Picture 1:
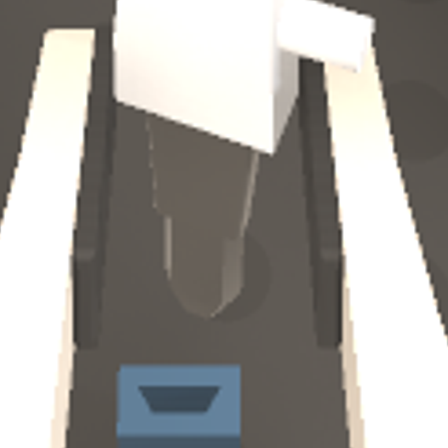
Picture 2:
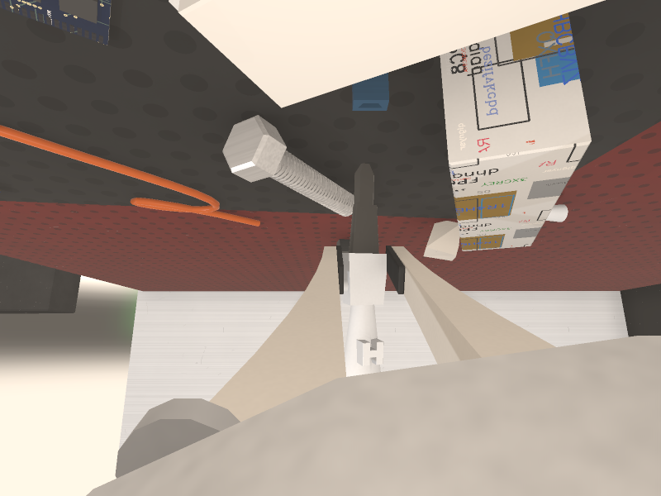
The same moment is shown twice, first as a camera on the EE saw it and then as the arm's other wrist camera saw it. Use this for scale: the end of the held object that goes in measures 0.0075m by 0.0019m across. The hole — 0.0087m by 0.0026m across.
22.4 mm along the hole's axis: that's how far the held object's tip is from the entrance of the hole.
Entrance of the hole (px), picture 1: (179, 399)
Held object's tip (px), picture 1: (198, 310)
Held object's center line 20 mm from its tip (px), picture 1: (203, 171)
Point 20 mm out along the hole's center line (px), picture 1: (176, 326)
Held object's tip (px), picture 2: (366, 163)
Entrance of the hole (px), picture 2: (370, 105)
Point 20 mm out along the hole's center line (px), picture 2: (371, 156)
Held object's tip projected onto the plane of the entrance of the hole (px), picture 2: (364, 106)
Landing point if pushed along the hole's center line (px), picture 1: (199, 393)
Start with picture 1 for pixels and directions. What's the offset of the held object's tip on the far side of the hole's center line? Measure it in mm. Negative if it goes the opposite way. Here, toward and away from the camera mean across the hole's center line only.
0.5
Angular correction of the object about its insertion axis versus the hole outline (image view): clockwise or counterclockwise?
counterclockwise
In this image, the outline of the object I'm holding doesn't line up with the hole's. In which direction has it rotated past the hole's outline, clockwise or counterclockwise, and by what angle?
Clockwise, 21°.
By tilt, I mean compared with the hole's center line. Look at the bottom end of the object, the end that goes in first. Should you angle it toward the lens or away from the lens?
away
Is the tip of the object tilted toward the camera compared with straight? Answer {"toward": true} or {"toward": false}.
{"toward": true}
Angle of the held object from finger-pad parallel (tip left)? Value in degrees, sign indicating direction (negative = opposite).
1
